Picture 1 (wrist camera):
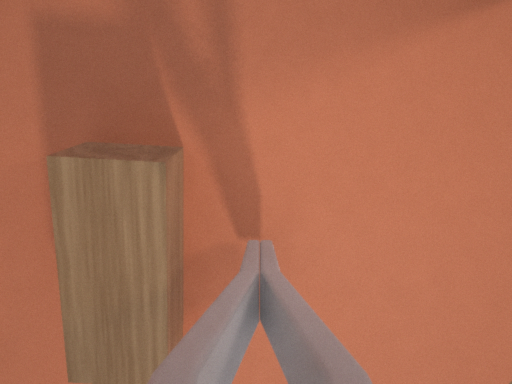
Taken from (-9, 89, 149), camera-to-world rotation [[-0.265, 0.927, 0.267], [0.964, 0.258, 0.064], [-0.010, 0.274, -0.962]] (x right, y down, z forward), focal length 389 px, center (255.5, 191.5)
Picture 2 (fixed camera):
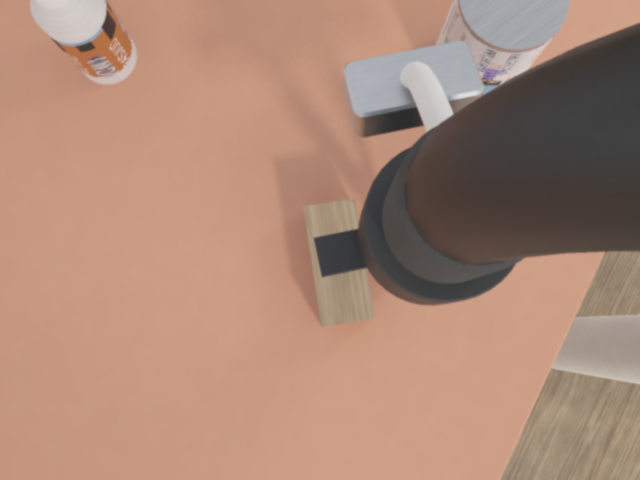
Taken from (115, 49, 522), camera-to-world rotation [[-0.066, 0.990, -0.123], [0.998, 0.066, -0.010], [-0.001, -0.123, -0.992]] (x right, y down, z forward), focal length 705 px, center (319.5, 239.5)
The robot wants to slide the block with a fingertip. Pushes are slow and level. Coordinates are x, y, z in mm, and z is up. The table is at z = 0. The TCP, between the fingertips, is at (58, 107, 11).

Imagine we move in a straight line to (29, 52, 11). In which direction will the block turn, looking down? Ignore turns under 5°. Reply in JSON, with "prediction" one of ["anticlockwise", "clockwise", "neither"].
{"prediction": "anticlockwise"}
